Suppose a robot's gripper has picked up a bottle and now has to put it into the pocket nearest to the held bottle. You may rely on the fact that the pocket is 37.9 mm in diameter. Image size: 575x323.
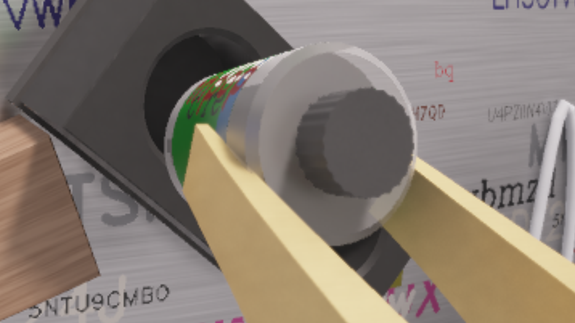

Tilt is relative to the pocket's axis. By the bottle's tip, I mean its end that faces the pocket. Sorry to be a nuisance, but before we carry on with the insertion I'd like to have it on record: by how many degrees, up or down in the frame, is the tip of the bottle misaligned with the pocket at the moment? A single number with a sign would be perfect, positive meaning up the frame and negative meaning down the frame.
-8°
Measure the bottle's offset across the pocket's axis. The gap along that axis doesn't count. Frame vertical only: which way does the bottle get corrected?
Toward the top
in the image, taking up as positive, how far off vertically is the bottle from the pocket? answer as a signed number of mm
-8.3 mm
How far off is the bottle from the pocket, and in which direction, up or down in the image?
8.3 mm down
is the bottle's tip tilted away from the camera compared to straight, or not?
yes
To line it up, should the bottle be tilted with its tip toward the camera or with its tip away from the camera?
Tilt it 13° with its tip toward the camera.
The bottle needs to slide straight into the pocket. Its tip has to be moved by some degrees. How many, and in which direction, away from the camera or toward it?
13 degrees, toward the camera.
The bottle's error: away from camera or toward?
Toward the camera.
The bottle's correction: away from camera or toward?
Away from the camera.
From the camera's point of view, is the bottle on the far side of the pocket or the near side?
The near side
